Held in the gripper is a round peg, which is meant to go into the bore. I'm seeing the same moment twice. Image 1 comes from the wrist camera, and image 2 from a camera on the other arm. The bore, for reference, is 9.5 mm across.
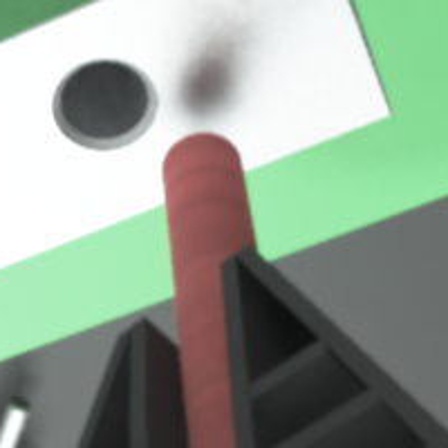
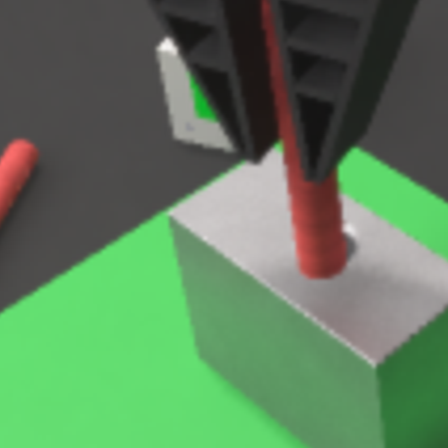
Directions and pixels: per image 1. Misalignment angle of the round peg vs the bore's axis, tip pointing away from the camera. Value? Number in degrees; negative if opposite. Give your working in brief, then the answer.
Tip at [201, 167]
20 mm back along its center line: [218, 281]
If it were straight, that would be at [218, 281]
The difference has a component of 0.0 px further from the camera
At about 8.45 px/mm, that's 0.0 / 8.45 = 0.0 mm
Its back end leans asin(0.0 / 20) = 0° that way
Answer: 0
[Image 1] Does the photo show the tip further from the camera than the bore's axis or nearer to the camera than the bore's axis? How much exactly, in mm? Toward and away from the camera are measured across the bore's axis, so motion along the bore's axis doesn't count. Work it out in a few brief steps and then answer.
Image 1: tip at [201, 167], bore at [104, 105]
Image 2: tip at [323, 262], bore at [330, 244]
Let g be the gap along the axis, d the offset away from image 1's camera, and s the offset to the right in image 1
s ≈ 9.5 mm
In image 1 it looks 7.0 mm out along the axis: 0.5 g + 0.86 d - 0.05 s = 7.0
In image 2 it looks -2.9 mm out along the axis: 0.72 g - 0.23 d - 0.65 s = -2.9
Solving: g = 6.2 mm, d = 5.1 mm
Answer: Further, 5.1 mm
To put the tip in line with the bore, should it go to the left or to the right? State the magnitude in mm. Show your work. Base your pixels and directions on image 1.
Tip at [201, 167], bore at [104, 105]
Gap along the axis ≈ 6.2 mm
Pushed straight in, it lands at [197, 136]
Its miss has a component of 89.1 px to the right
Scale that way ≈ 9.39 px/mm
Offset = 89.1 / 9.39 = 9.5 mm
Answer: Left, 9.5 mm
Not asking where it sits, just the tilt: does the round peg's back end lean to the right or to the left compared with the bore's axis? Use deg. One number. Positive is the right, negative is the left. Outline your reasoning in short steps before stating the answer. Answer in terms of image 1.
Tip at [201, 167]
20 mm back along its center line: [218, 281]
If it were straight, that would be at [218, 281]
The difference has a component of 0.0 px to the right
At about 10.62 px/mm, that's 0.0 / 10.62 = 0.0 mm
Its back end leans asin(0.0 / 20) = 0° that way
Answer: 0
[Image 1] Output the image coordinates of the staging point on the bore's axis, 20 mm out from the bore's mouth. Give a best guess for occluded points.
[110, 211]
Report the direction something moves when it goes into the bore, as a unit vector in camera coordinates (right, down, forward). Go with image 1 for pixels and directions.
[0.00, -0.66, 0.75]
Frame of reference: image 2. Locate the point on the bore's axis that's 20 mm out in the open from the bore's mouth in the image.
[320, 162]
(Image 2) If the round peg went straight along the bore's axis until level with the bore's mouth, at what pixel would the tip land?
[326, 286]
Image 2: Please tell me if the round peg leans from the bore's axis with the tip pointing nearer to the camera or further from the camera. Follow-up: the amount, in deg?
0°
